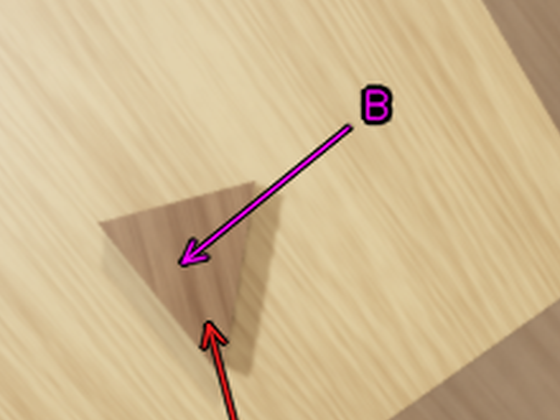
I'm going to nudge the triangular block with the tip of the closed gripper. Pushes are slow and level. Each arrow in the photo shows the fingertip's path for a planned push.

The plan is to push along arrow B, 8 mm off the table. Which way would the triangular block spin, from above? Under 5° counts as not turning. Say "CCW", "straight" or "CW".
CCW
